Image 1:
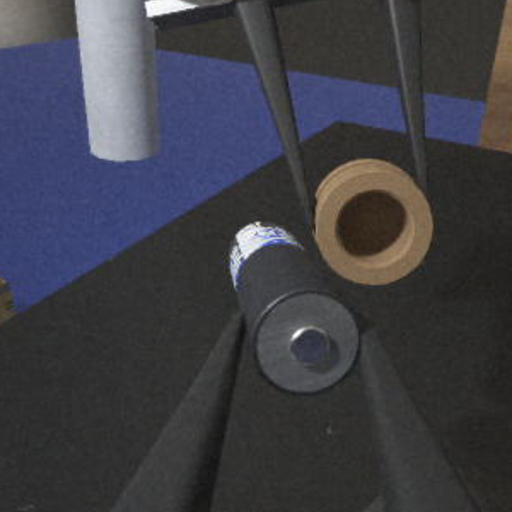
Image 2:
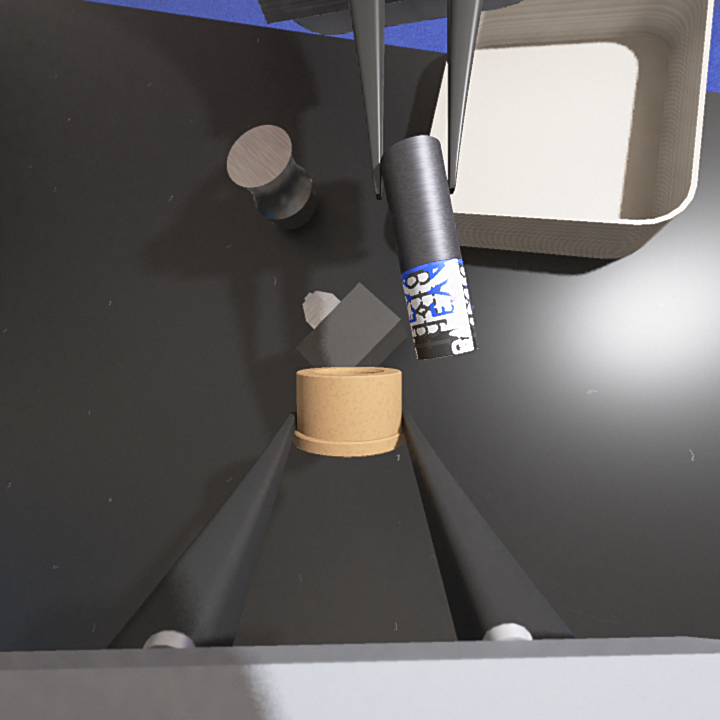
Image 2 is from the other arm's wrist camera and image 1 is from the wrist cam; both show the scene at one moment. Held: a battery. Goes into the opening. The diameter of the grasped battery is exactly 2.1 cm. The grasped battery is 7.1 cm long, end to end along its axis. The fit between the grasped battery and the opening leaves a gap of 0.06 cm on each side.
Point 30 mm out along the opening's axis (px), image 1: (388, 252)
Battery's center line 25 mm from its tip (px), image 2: (433, 283)
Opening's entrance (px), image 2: (349, 370)
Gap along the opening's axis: 5.5 mm
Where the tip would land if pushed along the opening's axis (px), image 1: (265, 251)
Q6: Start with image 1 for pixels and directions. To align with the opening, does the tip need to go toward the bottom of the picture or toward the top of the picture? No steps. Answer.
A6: Up
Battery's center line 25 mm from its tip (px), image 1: (275, 278)
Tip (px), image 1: (264, 256)
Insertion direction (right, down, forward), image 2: [0.01, 1.00, 0.06]
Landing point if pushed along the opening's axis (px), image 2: (446, 370)
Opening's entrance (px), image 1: (374, 229)
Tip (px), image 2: (447, 354)
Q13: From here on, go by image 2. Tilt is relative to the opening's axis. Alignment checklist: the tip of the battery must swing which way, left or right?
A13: left
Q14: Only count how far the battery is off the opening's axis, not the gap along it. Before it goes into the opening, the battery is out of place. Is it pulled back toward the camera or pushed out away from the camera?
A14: Pushed out
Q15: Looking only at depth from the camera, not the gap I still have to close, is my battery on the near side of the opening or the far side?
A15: It's on the far side.
